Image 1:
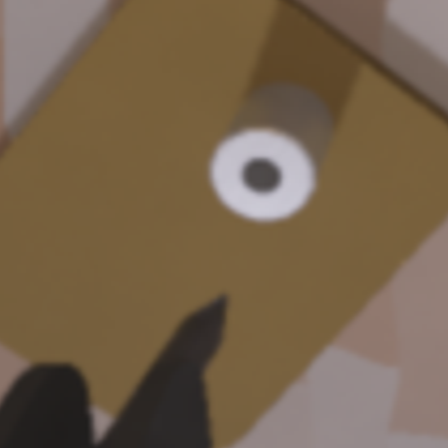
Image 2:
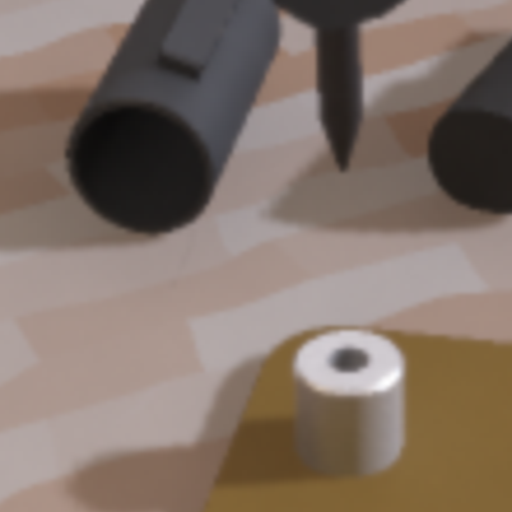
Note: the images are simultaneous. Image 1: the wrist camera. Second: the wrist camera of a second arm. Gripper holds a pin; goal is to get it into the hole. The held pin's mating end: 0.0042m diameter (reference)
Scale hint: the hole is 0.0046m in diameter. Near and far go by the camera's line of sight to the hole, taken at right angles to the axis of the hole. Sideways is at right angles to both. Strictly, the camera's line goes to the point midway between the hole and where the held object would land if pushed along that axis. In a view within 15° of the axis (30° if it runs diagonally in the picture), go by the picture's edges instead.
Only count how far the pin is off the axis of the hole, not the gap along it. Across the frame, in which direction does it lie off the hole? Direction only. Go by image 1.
right
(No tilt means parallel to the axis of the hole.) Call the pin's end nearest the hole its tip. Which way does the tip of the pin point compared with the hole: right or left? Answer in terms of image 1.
Right
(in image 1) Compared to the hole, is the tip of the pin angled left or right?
Right.
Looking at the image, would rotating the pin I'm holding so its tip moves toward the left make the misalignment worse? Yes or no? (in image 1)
No
